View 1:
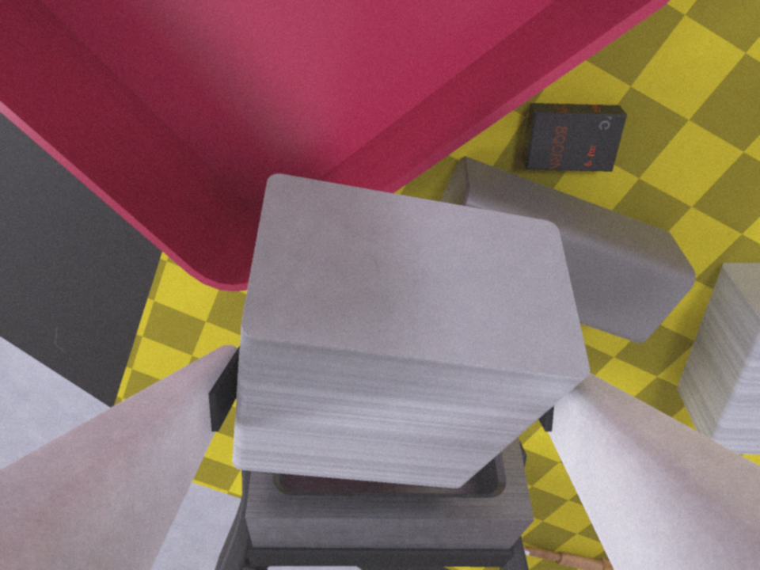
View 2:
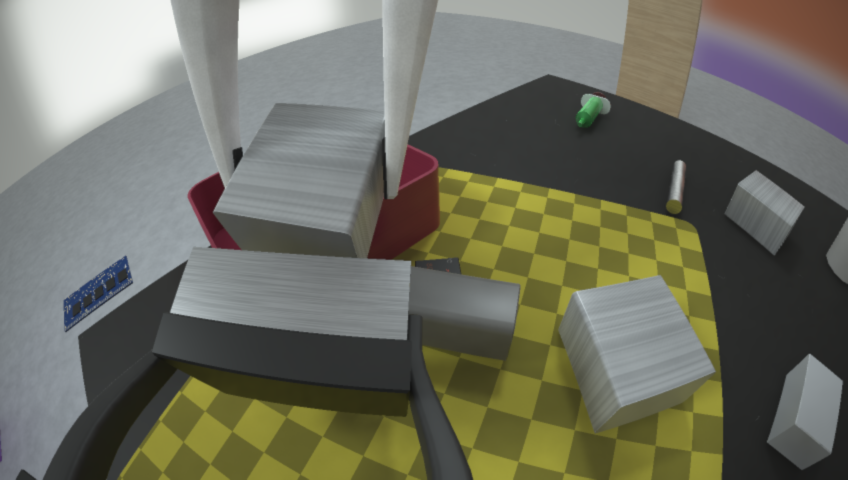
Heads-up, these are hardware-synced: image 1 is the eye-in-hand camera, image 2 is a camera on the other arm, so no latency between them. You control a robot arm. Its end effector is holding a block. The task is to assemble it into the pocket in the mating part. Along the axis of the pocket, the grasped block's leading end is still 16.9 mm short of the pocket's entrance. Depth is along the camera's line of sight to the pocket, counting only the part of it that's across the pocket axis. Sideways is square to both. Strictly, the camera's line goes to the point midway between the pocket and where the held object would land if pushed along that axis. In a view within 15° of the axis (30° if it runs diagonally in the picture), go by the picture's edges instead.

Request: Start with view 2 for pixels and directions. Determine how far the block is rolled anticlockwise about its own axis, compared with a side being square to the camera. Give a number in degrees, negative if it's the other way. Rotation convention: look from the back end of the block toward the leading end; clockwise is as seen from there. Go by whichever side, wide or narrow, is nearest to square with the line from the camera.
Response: -26.4
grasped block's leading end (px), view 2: (288, 245)
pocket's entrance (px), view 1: (389, 425)
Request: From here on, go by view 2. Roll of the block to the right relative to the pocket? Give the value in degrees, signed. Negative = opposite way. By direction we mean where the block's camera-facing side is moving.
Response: -1.2
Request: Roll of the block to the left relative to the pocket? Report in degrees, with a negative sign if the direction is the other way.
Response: +1.2
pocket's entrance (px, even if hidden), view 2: (309, 291)
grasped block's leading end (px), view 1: (354, 411)
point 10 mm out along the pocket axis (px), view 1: (393, 408)
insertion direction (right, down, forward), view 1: [-0.09, 0.65, 0.76]
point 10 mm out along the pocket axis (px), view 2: (313, 268)
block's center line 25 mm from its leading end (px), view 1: (375, 368)
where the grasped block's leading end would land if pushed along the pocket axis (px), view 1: (351, 439)
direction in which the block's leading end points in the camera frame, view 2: [-0.18, 0.85, -0.50]
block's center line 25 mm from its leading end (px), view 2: (307, 194)
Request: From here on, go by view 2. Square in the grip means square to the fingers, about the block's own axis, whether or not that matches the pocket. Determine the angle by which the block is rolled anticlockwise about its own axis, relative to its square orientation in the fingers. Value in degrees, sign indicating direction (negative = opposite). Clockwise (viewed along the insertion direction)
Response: -0.8
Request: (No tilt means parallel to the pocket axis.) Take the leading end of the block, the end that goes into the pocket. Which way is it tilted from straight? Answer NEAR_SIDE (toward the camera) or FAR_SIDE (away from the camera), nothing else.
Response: FAR_SIDE
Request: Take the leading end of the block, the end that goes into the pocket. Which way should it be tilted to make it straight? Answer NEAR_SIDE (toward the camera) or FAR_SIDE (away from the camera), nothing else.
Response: NEAR_SIDE
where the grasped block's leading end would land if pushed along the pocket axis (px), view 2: (278, 282)
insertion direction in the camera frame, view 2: [-0.04, 0.82, -0.57]
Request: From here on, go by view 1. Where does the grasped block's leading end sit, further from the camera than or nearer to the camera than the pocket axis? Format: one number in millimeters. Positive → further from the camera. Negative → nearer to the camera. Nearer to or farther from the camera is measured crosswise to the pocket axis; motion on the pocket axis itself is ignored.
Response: -6.6
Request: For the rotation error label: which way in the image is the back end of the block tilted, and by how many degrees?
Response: Right, 8.5°
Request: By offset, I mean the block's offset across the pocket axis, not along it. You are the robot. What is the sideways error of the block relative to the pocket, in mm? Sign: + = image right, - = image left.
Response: -10.1 mm
